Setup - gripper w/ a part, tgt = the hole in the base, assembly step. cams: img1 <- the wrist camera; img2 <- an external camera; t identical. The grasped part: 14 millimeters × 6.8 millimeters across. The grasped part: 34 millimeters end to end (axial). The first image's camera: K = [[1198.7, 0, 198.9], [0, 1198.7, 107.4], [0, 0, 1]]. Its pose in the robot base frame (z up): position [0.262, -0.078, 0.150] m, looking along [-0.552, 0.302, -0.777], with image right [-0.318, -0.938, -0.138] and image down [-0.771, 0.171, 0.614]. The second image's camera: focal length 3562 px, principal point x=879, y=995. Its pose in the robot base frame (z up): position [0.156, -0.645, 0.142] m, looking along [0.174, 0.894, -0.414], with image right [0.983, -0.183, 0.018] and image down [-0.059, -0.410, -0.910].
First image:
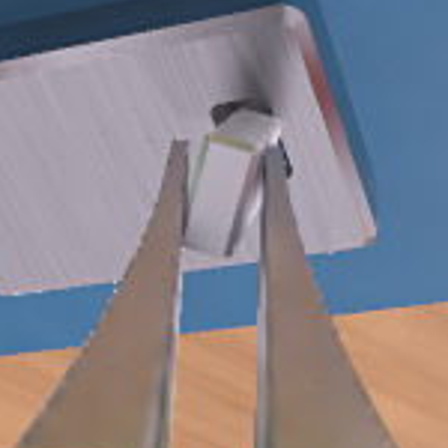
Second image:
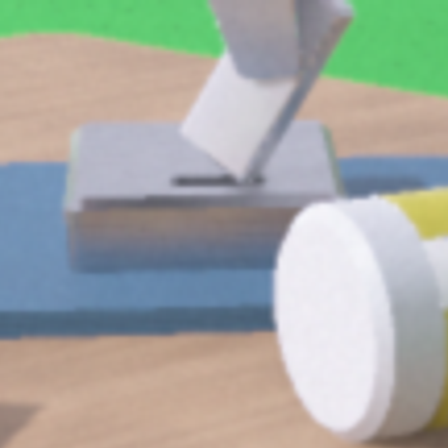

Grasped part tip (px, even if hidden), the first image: x=248, y=159
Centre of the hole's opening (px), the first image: x=252, y=142
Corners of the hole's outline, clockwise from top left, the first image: x=206, y=105, x=265, y=95, x=296, y=178, x=240, y=187
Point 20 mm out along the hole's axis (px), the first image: x=236, y=238
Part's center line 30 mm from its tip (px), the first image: x=221, y=191
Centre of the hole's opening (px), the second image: x=218, y=180
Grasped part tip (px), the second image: x=217, y=158
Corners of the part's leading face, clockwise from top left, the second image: x=182, y=137, x=195, y=135, x=251, y=179, x=238, y=181
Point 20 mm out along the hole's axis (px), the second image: x=211, y=59
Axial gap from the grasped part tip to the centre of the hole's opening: 3.7 mm
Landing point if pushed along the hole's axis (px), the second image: x=218, y=180
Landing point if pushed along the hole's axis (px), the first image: x=250, y=143
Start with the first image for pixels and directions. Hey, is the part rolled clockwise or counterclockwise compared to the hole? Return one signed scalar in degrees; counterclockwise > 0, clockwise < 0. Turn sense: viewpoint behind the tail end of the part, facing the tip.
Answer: -29
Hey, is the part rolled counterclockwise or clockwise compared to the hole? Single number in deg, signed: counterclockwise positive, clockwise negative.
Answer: -29
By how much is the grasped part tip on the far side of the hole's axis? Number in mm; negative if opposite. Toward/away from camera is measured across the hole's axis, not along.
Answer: 0.1
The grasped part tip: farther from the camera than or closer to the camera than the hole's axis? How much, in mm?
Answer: Farther, 0.1 mm
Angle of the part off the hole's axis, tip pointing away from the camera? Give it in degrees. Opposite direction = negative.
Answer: 33
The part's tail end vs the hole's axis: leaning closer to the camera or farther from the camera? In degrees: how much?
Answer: Closer, 33 degrees
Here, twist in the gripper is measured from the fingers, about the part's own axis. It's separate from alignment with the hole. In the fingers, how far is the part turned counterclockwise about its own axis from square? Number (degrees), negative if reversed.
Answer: -13
